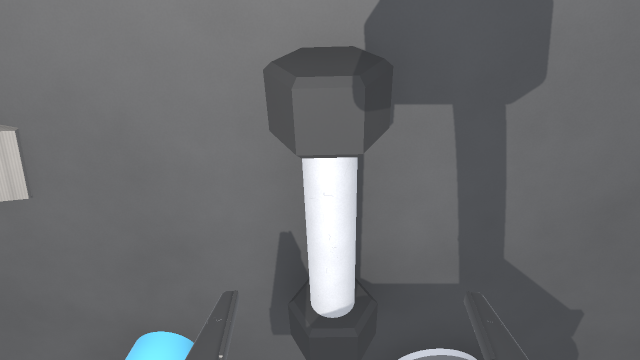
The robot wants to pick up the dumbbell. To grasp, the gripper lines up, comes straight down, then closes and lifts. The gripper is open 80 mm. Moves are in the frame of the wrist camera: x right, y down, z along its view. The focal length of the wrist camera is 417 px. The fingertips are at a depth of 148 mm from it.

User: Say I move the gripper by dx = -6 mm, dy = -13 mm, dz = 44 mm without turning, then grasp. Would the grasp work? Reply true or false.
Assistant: false

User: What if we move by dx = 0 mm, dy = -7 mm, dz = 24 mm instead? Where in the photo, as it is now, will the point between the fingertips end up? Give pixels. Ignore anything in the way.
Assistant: [347, 263]

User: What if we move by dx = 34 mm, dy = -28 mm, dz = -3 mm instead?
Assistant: [450, 216]

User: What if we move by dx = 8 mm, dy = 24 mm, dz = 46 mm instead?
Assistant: [360, 319]

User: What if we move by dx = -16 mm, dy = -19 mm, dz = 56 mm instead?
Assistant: [309, 223]

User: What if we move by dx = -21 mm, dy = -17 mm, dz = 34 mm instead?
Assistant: [297, 234]

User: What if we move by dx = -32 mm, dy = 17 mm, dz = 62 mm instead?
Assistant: [279, 294]

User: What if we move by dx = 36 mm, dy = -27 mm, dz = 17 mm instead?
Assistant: [439, 215]

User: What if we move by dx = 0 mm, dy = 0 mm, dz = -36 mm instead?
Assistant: [361, 332]
